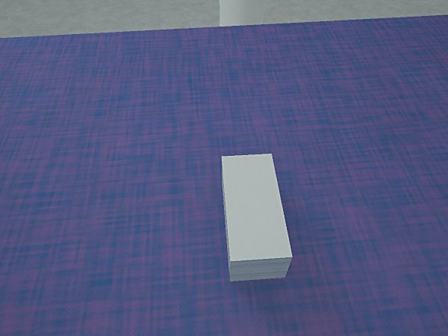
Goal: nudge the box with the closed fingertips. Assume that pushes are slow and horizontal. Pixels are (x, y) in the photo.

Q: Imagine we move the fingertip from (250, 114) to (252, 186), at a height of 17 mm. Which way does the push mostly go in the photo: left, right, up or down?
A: down

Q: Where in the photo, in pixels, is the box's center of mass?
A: (251, 214)

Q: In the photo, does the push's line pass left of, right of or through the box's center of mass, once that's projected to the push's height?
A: Through it

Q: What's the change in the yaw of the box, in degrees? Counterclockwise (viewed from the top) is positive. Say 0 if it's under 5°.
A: 0
